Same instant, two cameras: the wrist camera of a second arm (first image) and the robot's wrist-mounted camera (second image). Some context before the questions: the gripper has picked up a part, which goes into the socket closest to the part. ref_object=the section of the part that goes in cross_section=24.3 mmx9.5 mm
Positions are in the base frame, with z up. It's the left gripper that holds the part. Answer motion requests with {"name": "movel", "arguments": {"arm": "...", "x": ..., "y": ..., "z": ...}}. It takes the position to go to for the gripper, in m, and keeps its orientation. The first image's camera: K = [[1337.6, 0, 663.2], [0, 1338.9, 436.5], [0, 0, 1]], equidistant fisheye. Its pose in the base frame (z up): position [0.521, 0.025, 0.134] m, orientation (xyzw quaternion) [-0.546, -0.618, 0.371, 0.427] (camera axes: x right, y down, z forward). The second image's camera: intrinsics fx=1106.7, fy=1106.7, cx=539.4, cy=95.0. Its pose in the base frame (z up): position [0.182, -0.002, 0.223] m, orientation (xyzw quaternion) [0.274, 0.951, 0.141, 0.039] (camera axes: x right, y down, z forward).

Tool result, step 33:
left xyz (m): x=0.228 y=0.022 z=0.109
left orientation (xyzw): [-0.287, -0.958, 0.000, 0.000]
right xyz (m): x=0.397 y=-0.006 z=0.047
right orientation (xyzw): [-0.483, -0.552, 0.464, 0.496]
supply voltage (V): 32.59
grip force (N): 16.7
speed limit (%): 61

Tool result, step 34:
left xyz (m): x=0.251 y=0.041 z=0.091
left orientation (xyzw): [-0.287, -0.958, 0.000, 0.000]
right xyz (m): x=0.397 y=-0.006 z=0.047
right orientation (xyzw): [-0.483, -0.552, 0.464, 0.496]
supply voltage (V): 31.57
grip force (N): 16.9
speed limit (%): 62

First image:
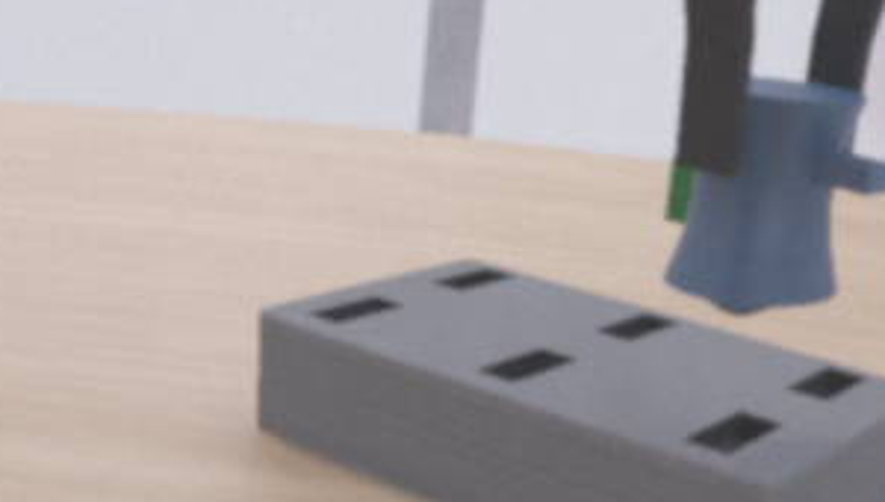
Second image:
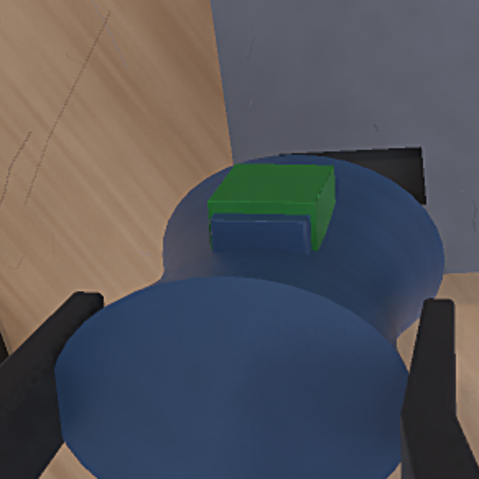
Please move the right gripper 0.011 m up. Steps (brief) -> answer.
Now at x=0.397 y=-0.006 z=0.047
Move by x=0.000 y=0.000 z=0.011
x: 0.397 + 0.000 = 0.397
y: -0.006 + 0.000 = -0.006
z: 0.047 + 0.011 = 0.058
Final answer: {"name": "movel", "arguments": {"arm": "right", "x": 0.397, "y": -0.006, "z": 0.058}}
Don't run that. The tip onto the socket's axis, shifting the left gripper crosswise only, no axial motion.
{"name": "movel", "arguments": {"arm": "left", "x": 0.249, "y": 0.042, "z": 0.091}}
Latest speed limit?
62%
